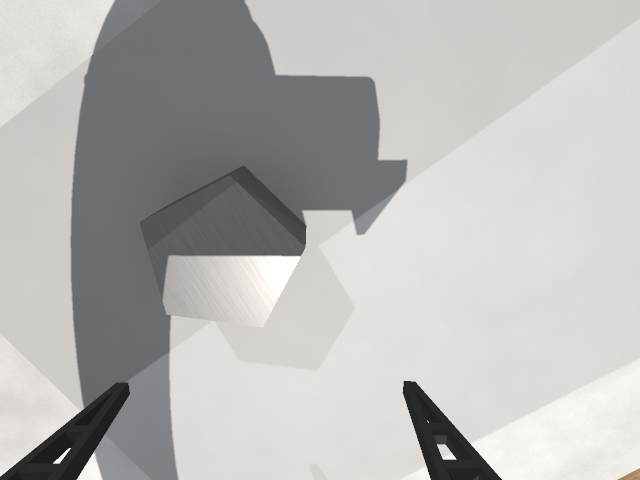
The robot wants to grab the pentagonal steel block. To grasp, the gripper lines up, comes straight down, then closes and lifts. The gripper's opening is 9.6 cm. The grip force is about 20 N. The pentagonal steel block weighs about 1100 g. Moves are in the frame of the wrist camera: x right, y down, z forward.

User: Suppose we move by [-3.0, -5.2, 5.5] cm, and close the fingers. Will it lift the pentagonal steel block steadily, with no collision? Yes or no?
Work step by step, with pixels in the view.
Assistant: Open fingertips: [123, 238] and [319, 240]
Their height above the table: 2.4 cm
Way in: clear.
The fingers overlap it by 1.4 cm from their tips.
Width at the pads: 7.3 cm
Once gripped, the pads press on it about 5° from head-on.
Weight: about 1100 g
Center of mass: [229, 247], 0.8 cm horizontally from the middle of where it's gripped
The pads can hold that.
Answer: Yes
